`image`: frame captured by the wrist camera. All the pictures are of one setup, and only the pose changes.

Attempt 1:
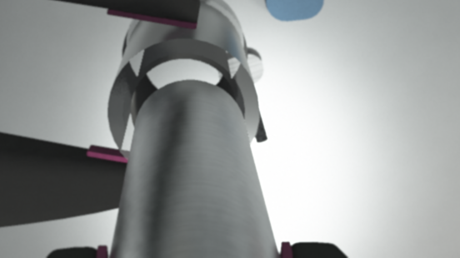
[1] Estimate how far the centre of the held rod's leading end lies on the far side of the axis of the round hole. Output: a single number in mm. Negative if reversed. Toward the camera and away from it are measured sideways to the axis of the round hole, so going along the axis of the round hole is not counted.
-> 1

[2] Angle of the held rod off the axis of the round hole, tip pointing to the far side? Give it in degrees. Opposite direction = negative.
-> 0.7

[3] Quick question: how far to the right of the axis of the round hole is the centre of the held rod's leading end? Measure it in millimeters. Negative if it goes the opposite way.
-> 2

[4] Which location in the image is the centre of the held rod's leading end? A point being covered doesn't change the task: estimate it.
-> (190, 130)

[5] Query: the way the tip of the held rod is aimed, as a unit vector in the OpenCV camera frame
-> [-0.04, -0.20, 0.98]

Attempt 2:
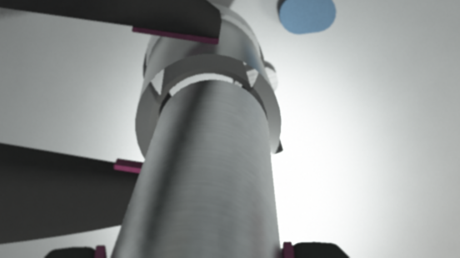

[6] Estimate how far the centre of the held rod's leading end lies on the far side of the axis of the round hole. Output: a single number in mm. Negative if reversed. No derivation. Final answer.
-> -4

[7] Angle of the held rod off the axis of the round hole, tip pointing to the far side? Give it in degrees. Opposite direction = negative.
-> 0.0

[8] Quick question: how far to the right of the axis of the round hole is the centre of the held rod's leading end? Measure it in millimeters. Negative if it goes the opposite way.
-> 1

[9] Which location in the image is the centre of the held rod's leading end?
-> (213, 130)

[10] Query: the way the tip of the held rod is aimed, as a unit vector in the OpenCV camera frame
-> [0.03, -0.20, 0.98]

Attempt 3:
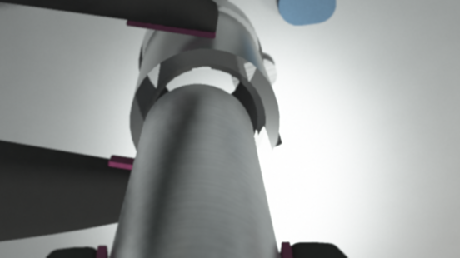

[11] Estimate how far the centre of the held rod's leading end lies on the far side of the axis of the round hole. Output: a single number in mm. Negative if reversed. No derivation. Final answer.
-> 0

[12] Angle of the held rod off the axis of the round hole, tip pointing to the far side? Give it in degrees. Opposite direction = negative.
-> 1.7

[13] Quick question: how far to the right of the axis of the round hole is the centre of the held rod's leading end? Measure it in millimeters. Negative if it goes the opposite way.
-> -2

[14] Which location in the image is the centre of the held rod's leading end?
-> (197, 135)

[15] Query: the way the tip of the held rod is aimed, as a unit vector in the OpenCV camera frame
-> [-0.02, -0.18, 0.98]

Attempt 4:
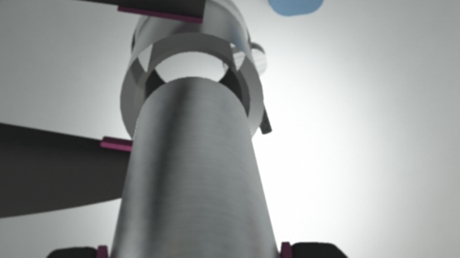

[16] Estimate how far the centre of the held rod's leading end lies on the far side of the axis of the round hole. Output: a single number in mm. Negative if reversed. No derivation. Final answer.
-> 0

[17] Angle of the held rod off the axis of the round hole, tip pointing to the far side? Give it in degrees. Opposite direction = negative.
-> 0.0

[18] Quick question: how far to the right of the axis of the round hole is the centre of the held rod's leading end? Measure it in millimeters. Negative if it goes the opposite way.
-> 0

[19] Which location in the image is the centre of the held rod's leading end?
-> (192, 127)

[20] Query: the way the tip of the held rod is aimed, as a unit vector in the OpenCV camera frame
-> [-0.04, -0.21, 0.98]

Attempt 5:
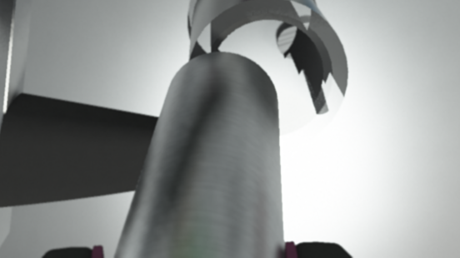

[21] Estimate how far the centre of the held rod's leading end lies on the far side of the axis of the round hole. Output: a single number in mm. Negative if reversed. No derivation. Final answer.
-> 4

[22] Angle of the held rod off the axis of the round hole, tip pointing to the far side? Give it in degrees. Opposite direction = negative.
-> -3.7

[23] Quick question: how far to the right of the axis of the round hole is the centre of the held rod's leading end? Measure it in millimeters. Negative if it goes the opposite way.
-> -12

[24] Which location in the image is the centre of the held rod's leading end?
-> (222, 101)

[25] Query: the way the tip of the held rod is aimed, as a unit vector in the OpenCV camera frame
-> [0.06, -0.31, 0.95]

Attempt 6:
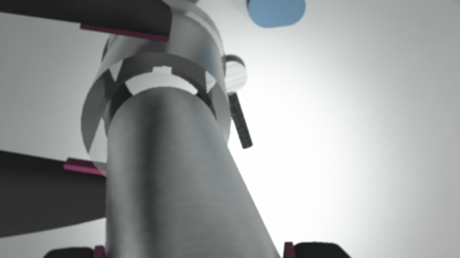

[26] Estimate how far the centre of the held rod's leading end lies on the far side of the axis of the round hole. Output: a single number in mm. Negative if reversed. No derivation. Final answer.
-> -1

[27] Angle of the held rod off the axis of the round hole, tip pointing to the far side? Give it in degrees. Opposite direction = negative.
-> 2.8

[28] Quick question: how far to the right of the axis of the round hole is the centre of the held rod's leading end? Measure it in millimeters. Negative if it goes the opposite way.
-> 2

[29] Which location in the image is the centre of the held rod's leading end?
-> (163, 138)

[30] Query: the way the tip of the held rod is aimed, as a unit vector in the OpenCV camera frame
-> [-0.14, -0.17, 0.98]

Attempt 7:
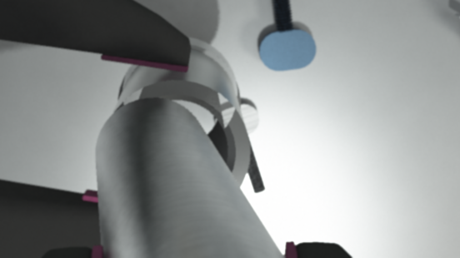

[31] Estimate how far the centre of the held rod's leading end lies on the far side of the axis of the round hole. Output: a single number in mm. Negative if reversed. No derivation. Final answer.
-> -4

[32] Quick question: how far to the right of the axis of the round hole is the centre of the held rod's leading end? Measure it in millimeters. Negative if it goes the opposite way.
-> -6

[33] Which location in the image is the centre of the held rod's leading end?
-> (151, 149)

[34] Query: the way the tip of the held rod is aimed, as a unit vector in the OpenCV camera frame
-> [-0.18, -0.13, 0.98]

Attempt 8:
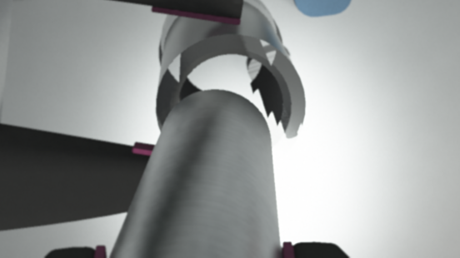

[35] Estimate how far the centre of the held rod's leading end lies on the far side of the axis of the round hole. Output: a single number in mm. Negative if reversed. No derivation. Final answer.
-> 4

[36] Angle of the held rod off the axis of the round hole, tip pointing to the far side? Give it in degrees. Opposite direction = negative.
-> 3.5

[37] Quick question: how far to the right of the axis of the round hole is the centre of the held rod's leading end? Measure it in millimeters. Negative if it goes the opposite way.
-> -5

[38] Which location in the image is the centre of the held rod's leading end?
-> (216, 140)

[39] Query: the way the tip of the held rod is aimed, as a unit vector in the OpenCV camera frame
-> [0.04, -0.16, 0.99]
